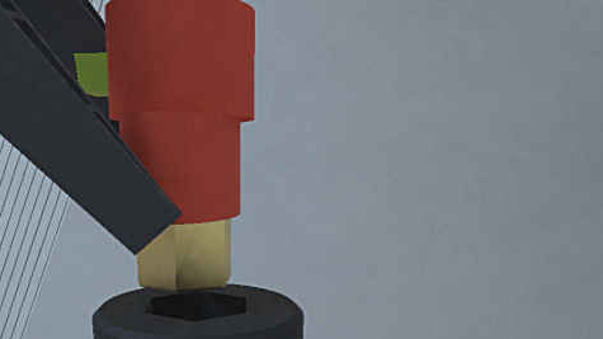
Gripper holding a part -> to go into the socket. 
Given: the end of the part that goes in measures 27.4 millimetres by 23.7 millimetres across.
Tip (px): [186, 283]
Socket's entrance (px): [197, 304]
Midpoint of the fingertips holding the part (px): [184, 211]
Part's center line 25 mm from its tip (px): [184, 192]
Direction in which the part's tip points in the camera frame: [0.00, 0.97, 0.25]
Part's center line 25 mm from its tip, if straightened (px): [183, 192]
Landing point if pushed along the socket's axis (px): [186, 303]
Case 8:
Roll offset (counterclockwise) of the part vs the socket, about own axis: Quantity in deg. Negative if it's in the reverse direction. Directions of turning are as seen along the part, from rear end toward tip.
-6
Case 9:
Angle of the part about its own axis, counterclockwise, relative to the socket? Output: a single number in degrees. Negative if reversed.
-6
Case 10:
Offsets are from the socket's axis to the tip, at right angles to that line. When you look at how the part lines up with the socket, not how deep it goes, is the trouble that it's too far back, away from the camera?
Yes
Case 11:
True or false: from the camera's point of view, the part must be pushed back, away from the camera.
False
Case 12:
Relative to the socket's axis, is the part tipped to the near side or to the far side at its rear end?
Far side
